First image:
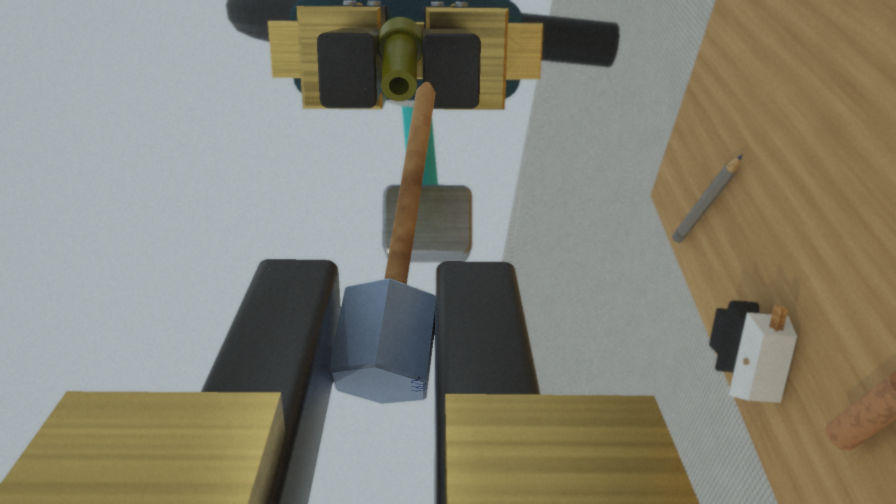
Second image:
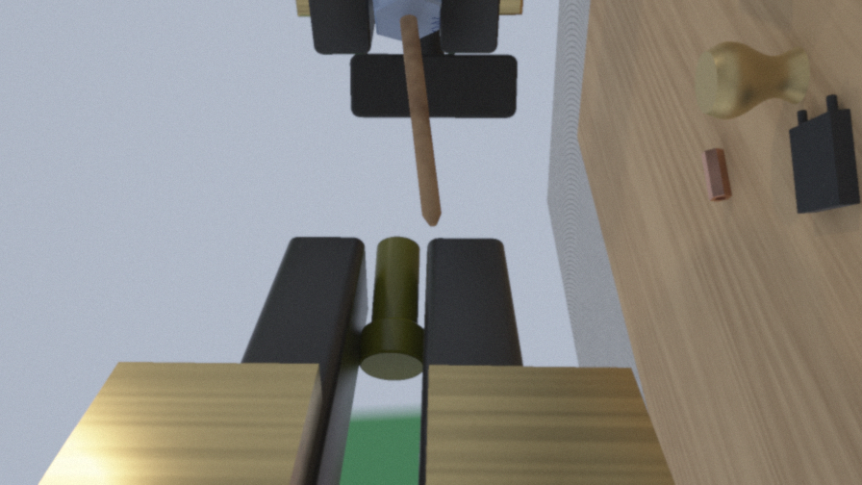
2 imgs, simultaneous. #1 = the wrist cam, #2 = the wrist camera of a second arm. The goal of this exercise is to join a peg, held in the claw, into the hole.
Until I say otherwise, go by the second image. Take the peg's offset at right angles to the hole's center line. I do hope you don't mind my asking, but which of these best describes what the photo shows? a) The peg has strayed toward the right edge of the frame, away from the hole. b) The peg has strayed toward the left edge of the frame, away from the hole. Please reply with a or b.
a

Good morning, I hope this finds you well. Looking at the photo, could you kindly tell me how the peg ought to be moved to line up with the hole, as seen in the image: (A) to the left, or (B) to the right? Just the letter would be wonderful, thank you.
A

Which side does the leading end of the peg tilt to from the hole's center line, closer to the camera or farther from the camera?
Farther

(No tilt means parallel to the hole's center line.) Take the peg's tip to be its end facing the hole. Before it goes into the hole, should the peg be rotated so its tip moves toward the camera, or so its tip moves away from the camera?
It should be rotated so its tip moves toward the camera.

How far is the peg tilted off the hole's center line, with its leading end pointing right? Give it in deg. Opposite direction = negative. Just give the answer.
+8

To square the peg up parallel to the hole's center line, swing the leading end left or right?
Left

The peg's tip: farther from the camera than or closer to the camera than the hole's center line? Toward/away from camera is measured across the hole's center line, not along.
Farther

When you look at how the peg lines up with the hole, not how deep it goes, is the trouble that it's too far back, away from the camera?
Yes
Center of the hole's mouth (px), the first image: [398, 86]
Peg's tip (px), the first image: [427, 84]
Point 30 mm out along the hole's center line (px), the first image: [395, 164]
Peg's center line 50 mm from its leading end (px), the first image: [393, 294]
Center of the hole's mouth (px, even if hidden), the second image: [398, 249]
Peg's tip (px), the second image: [433, 225]
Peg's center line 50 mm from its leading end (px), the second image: [409, 25]
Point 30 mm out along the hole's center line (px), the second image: [404, 134]
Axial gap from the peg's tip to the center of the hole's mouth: 11 mm
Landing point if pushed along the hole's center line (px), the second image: [432, 269]
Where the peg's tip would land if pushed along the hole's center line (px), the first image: [426, 59]

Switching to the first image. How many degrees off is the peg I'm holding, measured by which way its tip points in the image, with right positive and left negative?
7°

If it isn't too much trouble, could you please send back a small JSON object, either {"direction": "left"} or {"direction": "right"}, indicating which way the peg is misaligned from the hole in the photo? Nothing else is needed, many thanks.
{"direction": "right"}

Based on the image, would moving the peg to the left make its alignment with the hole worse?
No
